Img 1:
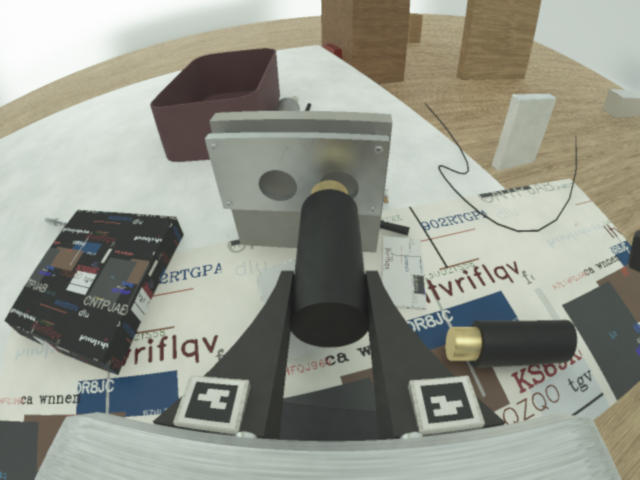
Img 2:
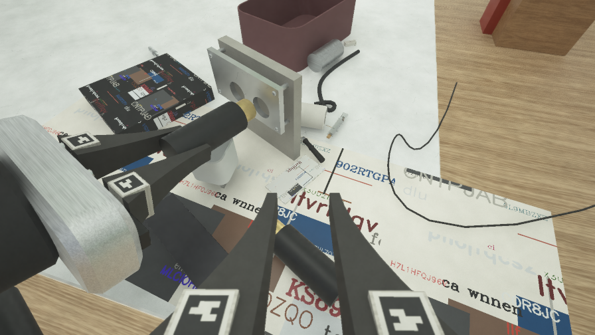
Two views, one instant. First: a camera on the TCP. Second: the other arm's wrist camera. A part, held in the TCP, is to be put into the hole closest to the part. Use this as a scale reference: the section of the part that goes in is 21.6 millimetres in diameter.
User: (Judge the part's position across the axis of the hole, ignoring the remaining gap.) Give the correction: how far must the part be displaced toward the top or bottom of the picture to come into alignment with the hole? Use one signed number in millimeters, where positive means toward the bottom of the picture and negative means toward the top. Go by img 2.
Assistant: +6.0 mm
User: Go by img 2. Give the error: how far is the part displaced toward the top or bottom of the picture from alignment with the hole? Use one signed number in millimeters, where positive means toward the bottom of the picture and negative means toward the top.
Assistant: -6.0 mm
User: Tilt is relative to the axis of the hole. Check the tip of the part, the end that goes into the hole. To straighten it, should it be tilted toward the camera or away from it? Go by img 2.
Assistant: Toward the camera
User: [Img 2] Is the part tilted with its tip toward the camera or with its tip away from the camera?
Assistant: It's tilted 8° with its tip away from the camera.
